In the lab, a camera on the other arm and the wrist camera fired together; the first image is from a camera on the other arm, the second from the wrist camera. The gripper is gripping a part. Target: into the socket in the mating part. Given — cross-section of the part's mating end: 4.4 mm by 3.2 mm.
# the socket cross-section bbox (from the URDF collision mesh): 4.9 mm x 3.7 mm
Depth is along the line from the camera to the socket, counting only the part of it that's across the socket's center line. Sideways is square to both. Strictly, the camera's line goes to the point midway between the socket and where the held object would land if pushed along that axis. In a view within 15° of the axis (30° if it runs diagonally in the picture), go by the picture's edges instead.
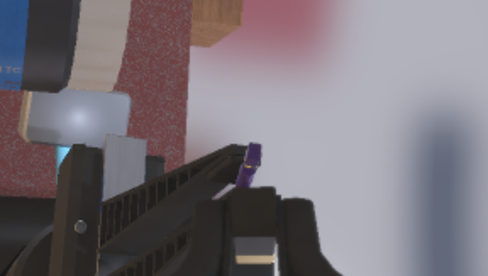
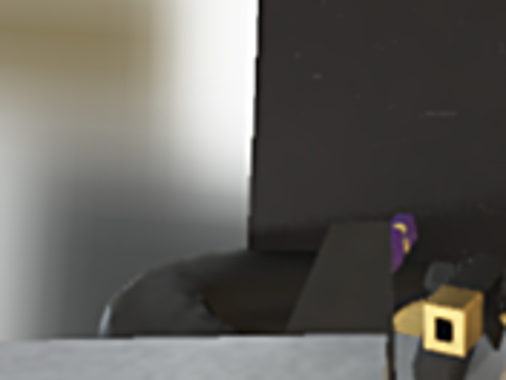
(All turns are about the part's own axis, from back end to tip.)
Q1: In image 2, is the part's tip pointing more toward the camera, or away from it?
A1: away

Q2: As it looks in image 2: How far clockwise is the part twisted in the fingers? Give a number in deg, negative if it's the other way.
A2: -8
